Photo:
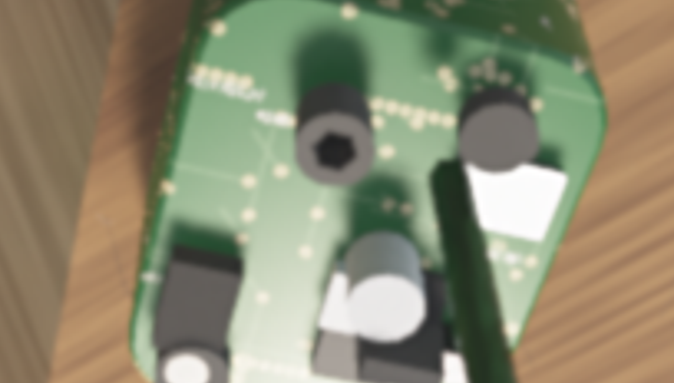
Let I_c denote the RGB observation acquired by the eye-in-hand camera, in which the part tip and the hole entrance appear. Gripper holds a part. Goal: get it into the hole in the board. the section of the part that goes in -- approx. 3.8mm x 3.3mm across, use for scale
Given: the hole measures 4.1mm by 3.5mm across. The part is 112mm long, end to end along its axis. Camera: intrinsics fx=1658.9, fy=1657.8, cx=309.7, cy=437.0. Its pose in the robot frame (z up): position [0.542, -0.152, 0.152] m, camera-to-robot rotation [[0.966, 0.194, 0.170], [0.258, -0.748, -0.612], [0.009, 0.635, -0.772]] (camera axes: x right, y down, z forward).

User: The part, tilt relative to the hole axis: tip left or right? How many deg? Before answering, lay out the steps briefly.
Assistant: Tip at [449, 173]
20 mm back along its center line: [476, 310]
If it were straight, that would be at [469, 311]
The difference has a component of 7.8 px right
At about 13.55 px/mm, that's 7.8 / 13.55 = 0.6 mm
Its back end leans asin(0.6 / 20) = 2° that way, so its tip points left
So: Left, 2°

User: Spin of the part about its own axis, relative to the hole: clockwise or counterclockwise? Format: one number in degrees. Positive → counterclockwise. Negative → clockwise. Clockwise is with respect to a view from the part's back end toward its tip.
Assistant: 17

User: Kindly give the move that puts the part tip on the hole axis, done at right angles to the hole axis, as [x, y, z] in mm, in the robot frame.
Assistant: [-9.5, -1.3, 0.0]

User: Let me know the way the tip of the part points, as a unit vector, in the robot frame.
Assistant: [-0.03, -0.01, -1.00]

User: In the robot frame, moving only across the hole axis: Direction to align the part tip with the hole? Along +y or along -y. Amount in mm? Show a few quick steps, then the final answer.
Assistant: Move right ≈ -9.3 mm, along [0.93, 0.36, 0.00]
Move farther from the camera ≈ -2.2 mm, along [0.36, -0.93, 0.00]
y: -9.3 × 0.36 + -2.2 × -0.93 = -1.3 mm
So: -y, 1.3 mm

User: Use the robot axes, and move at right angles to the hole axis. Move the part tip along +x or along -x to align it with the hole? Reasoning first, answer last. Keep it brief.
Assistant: Move right ≈ -9.3 mm, along [0.93, 0.36, 0.00]
Move farther from the camera ≈ -2.2 mm, along [0.36, -0.93, 0.00]
x: -9.3 × 0.93 + -2.2 × 0.36 = -9.4 mm
So: -x
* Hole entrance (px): [334, 151]
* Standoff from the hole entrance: 1.8 mm
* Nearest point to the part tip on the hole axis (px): [335, 162]
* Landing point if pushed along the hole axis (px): [447, 163]
